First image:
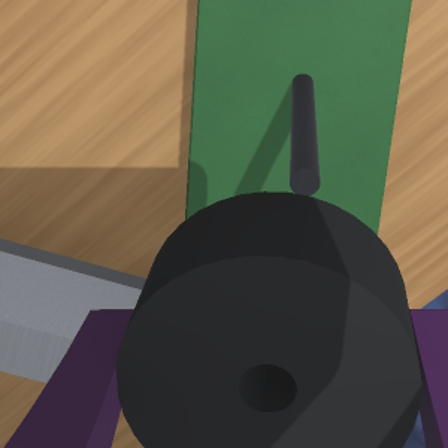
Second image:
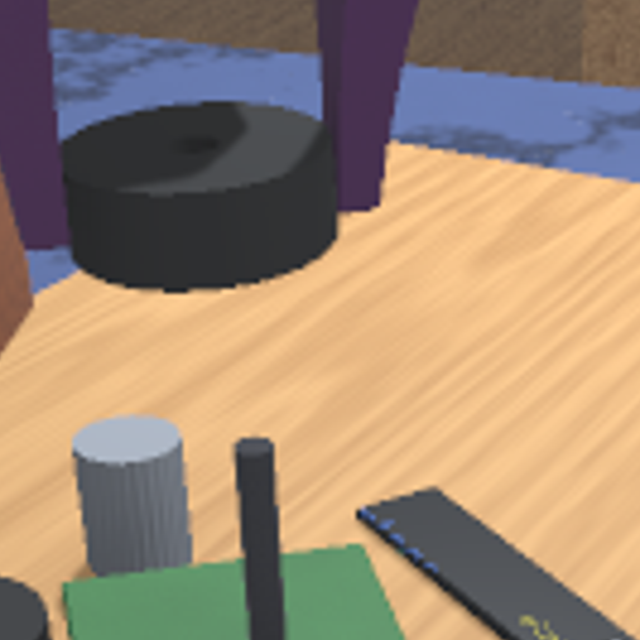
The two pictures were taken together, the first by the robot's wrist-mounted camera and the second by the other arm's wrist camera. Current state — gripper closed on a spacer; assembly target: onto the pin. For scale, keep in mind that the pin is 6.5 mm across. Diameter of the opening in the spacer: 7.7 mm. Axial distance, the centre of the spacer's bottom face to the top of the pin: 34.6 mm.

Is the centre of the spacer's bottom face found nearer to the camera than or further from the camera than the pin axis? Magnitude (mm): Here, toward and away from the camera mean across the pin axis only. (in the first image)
Nearer, 0.1 mm
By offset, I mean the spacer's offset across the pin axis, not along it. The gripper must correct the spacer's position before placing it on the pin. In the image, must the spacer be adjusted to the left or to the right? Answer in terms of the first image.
To the right
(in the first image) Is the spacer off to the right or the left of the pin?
It's off to the left.
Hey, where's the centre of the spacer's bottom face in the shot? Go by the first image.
(276, 306)
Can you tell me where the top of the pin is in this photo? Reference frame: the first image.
(304, 182)
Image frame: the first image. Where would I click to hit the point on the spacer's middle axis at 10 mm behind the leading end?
(270, 361)
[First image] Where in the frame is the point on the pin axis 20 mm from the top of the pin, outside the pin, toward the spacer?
(306, 244)
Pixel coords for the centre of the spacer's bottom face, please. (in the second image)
(205, 240)
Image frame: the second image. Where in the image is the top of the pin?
(253, 445)
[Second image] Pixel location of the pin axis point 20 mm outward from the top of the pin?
(244, 328)
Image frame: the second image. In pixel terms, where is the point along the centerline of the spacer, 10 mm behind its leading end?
(197, 173)
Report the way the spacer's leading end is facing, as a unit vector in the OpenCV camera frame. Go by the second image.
[0.03, 0.81, 0.58]
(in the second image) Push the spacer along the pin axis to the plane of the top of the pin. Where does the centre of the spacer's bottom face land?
(223, 450)
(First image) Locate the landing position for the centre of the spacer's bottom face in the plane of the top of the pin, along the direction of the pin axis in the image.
(281, 182)
